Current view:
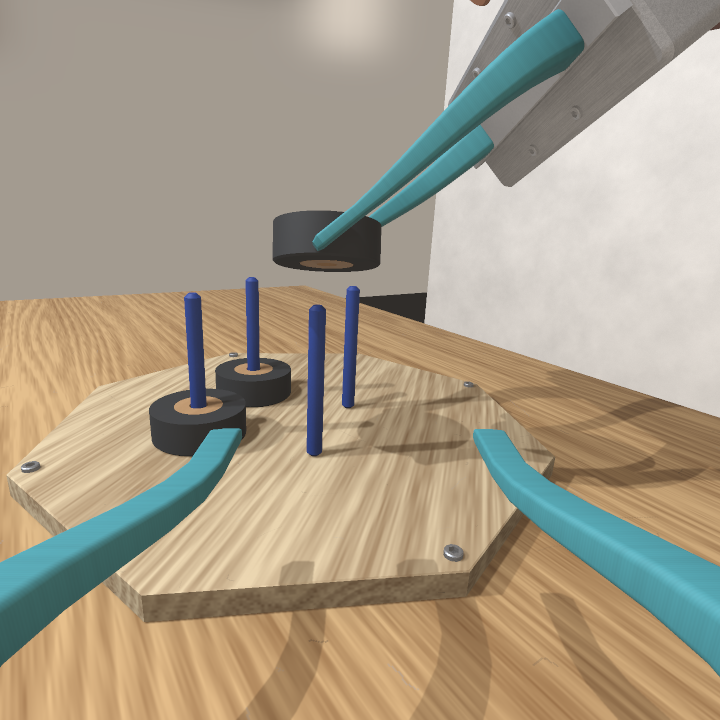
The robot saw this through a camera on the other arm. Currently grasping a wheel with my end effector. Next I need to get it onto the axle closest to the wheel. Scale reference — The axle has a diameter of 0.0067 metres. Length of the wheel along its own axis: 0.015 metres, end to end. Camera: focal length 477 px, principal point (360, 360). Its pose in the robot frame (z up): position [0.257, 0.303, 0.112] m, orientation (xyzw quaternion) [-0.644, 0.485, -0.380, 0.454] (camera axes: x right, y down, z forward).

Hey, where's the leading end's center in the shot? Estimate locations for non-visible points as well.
(326, 264)
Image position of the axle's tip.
(317, 305)
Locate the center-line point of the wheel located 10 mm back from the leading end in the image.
(327, 238)
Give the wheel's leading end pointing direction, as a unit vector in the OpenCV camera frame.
[-0.02, 1.00, 0.04]
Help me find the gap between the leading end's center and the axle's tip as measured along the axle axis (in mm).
15.9
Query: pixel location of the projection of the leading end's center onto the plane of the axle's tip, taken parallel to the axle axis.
(325, 305)
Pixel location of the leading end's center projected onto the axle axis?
(318, 264)
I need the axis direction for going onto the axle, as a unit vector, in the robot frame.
[0.00, 0.00, -1.00]
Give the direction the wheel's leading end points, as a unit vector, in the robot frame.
[-0.25, -0.08, -0.97]
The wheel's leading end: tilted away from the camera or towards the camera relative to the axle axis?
towards
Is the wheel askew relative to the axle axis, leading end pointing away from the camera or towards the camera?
towards
